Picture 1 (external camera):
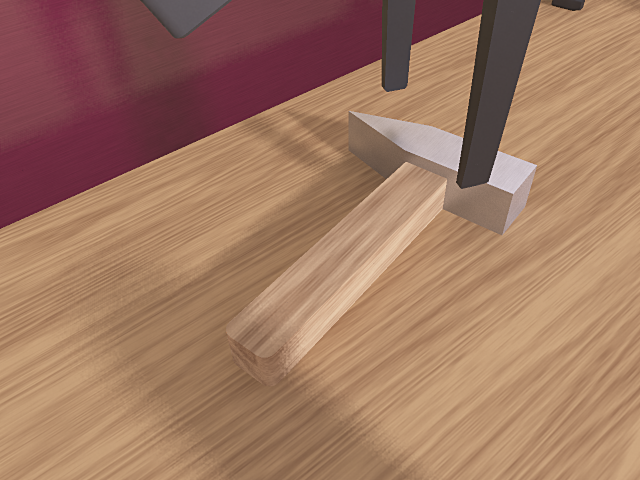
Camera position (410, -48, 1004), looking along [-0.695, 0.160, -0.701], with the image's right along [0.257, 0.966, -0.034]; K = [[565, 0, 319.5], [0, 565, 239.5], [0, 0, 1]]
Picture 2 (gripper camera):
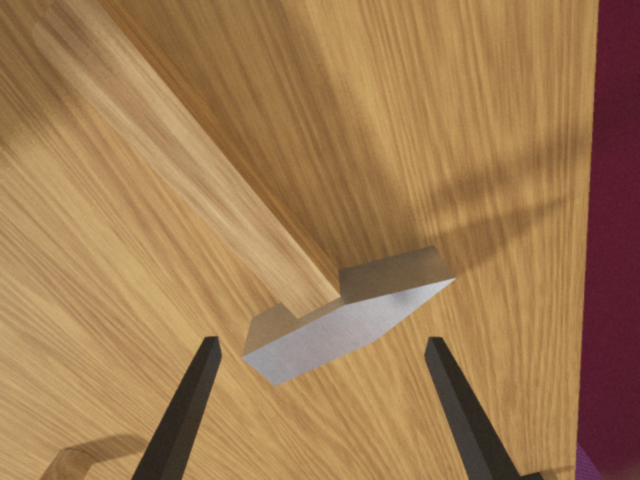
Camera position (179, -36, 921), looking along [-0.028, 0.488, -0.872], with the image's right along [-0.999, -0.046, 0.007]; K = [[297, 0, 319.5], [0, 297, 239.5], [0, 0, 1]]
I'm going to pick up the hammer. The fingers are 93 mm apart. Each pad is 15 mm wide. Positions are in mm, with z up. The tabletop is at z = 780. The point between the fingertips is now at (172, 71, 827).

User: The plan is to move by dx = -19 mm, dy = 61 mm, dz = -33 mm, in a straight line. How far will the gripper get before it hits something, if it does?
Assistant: About 38 mm

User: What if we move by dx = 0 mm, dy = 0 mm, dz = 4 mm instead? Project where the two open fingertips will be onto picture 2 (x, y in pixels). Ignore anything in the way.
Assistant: (217, 352) and (429, 353)

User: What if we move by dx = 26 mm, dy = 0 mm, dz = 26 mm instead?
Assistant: (130, 398) and (380, 398)

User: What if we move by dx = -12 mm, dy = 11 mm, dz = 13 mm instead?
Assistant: (241, 389) and (456, 389)

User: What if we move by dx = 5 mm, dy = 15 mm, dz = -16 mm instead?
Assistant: (221, 340) and (400, 340)
